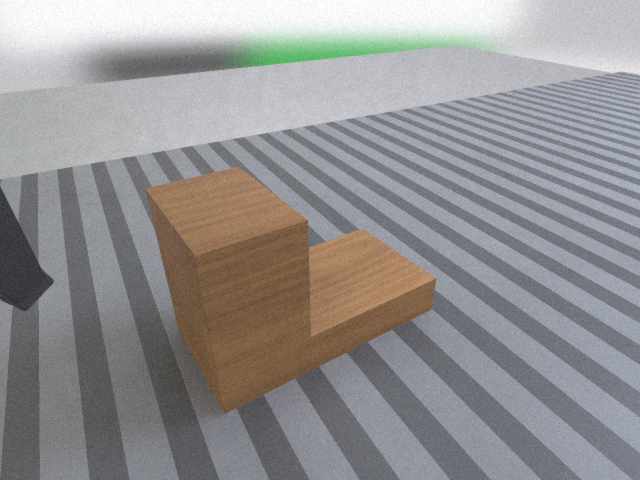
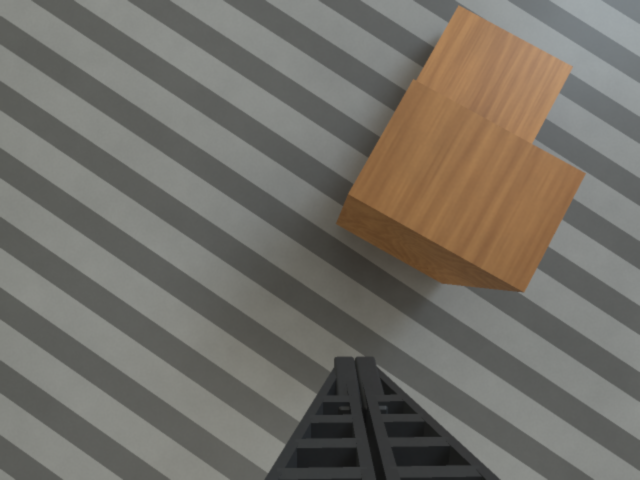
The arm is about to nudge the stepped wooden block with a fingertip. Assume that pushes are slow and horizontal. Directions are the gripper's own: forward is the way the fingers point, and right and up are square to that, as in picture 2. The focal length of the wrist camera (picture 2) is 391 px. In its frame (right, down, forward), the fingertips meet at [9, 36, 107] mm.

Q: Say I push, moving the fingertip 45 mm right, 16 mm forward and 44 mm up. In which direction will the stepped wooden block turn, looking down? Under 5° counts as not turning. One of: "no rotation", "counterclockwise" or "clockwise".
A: counterclockwise

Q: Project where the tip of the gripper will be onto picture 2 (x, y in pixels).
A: [508, 201]

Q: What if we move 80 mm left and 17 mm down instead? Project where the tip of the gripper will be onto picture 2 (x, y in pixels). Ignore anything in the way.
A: [69, 428]

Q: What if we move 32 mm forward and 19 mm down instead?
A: [344, 365]

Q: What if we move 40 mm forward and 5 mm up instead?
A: [343, 297]

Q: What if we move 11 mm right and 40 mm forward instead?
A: [373, 309]
